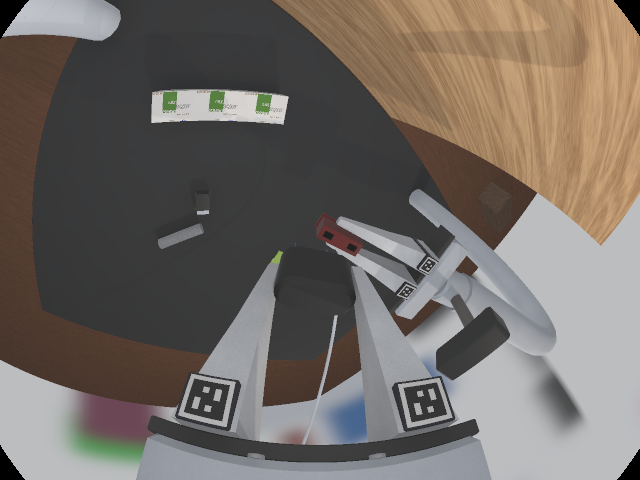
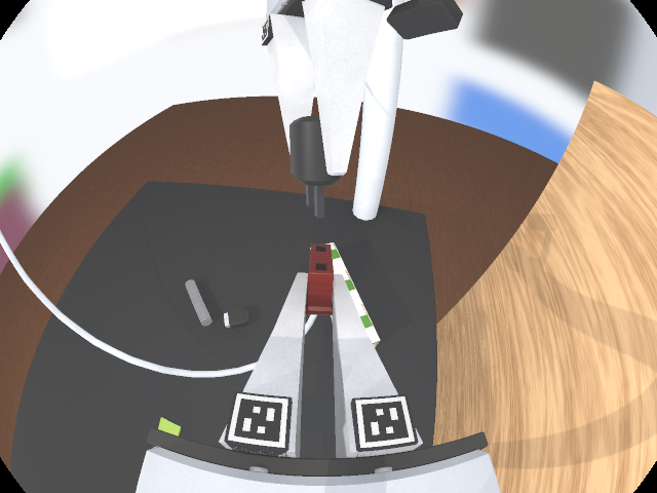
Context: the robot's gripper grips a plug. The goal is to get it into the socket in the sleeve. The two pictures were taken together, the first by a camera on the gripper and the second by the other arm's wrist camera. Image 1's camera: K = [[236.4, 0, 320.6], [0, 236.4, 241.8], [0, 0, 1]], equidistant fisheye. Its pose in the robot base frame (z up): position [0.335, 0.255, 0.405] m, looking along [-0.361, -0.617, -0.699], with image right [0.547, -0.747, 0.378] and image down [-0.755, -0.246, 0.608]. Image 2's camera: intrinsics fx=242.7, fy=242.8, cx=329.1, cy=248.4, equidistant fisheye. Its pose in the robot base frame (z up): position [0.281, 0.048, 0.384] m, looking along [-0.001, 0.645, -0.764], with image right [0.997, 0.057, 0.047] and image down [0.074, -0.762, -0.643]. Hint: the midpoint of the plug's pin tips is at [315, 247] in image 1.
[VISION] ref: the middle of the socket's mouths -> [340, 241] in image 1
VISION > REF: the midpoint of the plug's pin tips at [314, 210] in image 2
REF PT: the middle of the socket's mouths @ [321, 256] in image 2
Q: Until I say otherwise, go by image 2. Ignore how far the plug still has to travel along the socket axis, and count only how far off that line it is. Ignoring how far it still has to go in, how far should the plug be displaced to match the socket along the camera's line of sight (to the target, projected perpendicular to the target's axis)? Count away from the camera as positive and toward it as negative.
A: -20 mm

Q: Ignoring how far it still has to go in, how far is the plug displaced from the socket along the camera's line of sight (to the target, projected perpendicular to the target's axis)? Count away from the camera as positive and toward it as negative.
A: +20 mm

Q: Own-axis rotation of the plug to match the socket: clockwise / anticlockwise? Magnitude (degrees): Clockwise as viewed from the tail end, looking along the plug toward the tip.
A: 15° clockwise

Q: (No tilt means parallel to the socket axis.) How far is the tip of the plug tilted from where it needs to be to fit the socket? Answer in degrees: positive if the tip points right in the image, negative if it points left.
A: +4°

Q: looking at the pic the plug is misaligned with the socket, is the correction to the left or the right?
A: to the right

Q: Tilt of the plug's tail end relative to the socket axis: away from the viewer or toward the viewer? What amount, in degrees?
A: 2° toward

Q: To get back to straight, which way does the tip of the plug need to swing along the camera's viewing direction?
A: Toward the camera

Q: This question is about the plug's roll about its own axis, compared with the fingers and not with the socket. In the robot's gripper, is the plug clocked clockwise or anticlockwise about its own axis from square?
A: Clockwise
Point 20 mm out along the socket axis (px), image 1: [342, 253]
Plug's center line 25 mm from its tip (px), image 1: [315, 268]
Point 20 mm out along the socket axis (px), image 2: [323, 221]
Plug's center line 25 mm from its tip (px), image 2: [314, 168]
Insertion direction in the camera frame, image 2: [-0.07, 0.91, 0.41]
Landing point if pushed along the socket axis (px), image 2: [313, 242]
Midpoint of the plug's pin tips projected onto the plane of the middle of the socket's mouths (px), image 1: [315, 235]
